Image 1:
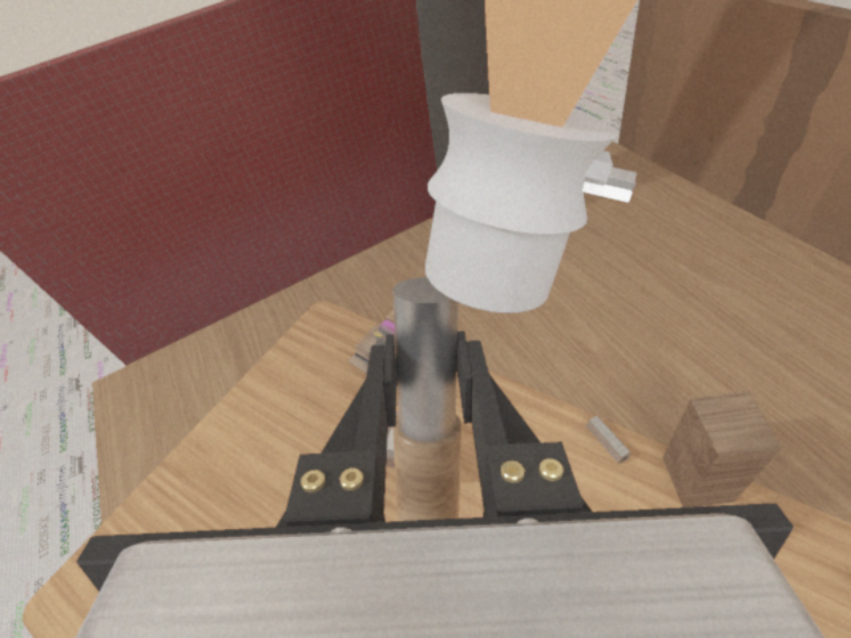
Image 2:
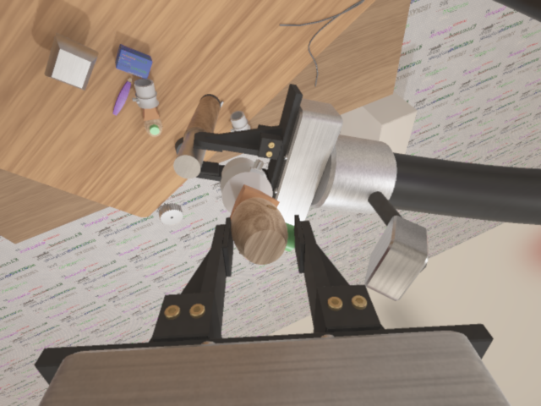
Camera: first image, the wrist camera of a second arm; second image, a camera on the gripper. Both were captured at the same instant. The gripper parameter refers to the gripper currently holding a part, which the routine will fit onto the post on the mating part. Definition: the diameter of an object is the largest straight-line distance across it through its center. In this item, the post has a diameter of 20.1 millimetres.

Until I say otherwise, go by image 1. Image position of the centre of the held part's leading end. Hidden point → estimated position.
(486, 278)

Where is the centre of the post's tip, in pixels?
(426, 289)

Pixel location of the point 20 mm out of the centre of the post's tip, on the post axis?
(425, 225)

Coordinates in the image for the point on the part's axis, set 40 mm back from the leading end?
(539, 73)

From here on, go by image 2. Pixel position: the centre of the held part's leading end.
(240, 175)

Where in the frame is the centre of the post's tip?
(187, 167)

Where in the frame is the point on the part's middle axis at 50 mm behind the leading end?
(251, 208)

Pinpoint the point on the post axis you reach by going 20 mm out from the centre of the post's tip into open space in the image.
(182, 180)

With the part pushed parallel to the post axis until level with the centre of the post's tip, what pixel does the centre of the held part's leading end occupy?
(241, 162)

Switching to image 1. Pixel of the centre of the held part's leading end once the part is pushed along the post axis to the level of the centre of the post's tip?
(482, 355)

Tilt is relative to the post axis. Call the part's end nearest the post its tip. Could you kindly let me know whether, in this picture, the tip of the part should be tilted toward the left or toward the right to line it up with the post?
The tip should be tilted toward the right.

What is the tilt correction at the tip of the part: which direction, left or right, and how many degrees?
Right, 10°

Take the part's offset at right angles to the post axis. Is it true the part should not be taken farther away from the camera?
No

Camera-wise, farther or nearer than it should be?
Nearer

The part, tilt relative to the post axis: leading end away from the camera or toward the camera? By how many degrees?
Away, 7°

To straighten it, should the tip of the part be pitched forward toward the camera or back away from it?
The tip should be pitched forward toward the camera.
